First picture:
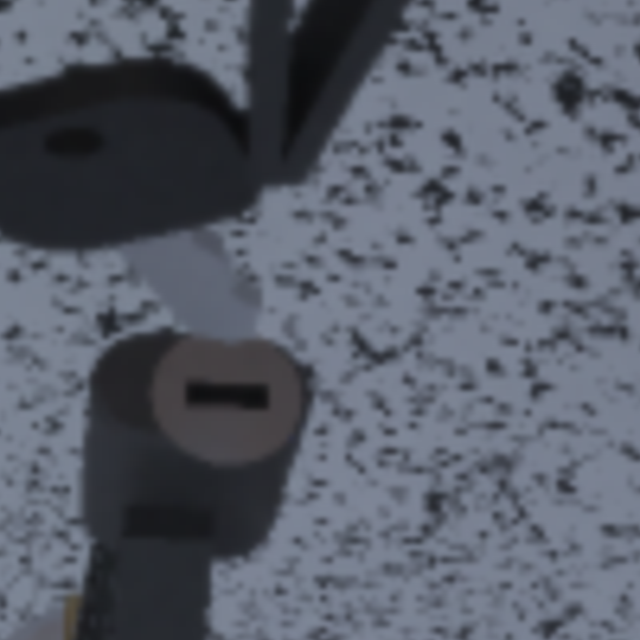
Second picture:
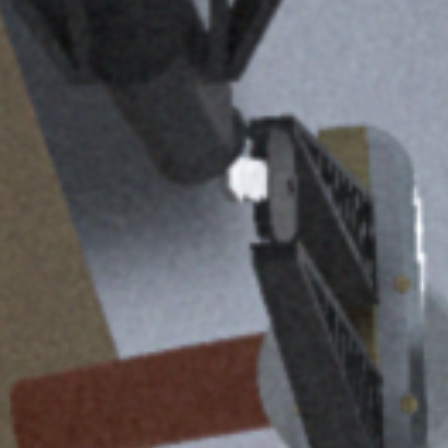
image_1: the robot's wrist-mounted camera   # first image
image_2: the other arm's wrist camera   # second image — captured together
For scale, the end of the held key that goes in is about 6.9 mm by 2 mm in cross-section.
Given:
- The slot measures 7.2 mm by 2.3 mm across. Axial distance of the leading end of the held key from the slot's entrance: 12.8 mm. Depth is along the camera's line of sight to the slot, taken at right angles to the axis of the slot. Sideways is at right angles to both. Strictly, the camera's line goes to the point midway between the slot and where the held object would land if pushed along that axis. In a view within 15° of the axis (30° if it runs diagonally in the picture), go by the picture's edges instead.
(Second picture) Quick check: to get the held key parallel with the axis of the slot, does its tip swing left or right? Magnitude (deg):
right, 13.6°
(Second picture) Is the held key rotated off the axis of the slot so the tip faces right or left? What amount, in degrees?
left, 13.6°
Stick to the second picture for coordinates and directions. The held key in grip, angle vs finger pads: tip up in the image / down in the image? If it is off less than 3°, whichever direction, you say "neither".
down
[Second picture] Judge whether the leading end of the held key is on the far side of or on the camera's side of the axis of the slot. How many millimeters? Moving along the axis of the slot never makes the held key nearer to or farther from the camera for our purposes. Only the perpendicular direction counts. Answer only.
camera's side, 0.1 mm
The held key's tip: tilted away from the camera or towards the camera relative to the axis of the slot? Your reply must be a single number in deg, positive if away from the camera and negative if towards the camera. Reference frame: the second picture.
-20.1
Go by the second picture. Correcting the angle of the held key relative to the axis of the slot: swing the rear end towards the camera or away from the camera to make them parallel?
towards
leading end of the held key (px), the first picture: (243, 328)
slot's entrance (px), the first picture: (227, 395)
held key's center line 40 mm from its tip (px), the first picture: (52, 96)
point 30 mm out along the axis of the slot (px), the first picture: (269, 218)
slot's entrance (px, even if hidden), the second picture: (200, 138)
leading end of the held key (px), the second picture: (223, 179)
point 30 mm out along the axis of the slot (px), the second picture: (248, 227)
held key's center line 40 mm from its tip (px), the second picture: (287, 187)
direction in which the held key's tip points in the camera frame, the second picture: [-0.30, 0.17, -0.94]
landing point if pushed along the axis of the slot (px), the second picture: (201, 138)
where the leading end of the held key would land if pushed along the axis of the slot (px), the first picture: (227, 396)
